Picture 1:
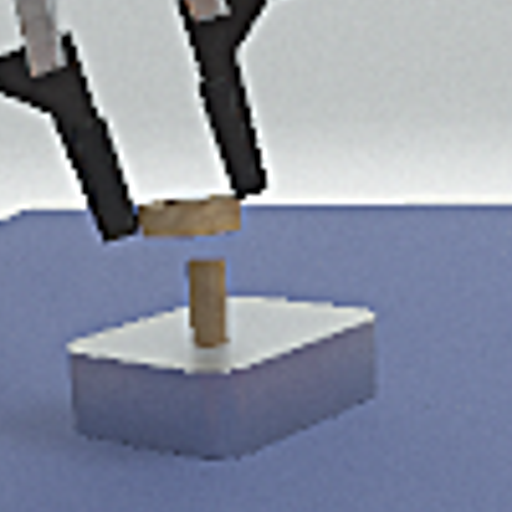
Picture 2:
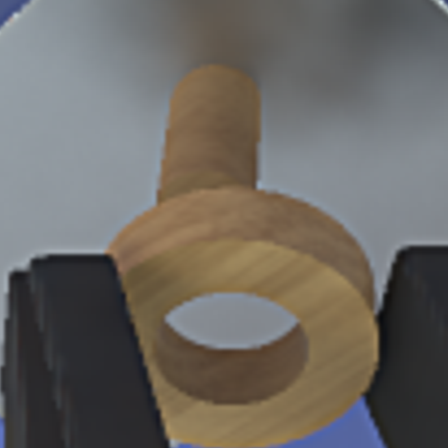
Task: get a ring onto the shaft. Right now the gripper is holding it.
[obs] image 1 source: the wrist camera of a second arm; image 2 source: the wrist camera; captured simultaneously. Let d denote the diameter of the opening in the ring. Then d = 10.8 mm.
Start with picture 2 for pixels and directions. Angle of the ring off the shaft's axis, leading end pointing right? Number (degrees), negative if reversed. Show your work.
Leading end at (231, 295)
10 mm back along its center line: (228, 386)
If it were straight, that would be at (225, 379)
The difference has a component of 3.6 px right
At about 14.88 px/mm, that's 3.6 / 14.88 = 0.2 mm
Its back end leans asin(0.2 / 10) = 1° that way, so its leading end points left
Answer: -1
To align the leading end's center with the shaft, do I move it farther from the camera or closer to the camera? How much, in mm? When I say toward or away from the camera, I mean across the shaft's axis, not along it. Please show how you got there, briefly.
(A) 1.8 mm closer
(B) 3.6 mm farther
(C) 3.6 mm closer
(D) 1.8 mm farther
Picture 2: leading end at (231, 295), shaft at (204, 212)
Picture 1: leading end at (190, 232), shaft at (206, 260)
Let g be the gap along the axis, d the offset away from picture 2's camera, and s the offset to the right in picture 2
s ≈ 2.4 mm
In picture 2 it looks 5.9 mm out along the axis: 0.55 g + 0.84 d - 0.02 s = 5.9
In picture 1 it looks 5.8 mm out along the axis: 0.98 g + 0.18 d - 0.02 s = 5.8
Solving: g = 5.3 mm, d = 3.6 mm
Answer: C
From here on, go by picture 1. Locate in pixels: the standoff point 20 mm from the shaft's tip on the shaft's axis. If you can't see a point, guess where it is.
(201, 158)
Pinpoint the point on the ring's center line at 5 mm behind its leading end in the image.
(189, 206)
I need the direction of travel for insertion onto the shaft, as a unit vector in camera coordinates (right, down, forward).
[0.02, 0.99, 0.15]
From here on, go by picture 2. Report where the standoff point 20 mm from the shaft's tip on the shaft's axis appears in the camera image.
(188, 378)
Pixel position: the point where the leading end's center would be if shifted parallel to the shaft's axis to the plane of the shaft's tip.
(234, 255)
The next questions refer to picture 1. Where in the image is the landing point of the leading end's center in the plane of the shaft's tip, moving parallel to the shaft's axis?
(192, 258)
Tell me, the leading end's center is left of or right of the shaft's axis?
left
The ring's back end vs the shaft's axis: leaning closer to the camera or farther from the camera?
farther
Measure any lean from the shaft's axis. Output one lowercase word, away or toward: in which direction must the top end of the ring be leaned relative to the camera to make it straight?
toward
